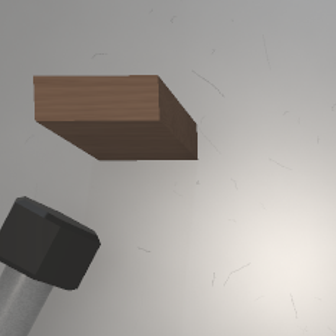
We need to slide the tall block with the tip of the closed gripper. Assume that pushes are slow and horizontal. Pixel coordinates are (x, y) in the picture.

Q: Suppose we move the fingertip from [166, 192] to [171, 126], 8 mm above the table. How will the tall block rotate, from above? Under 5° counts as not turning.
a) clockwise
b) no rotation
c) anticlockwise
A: c
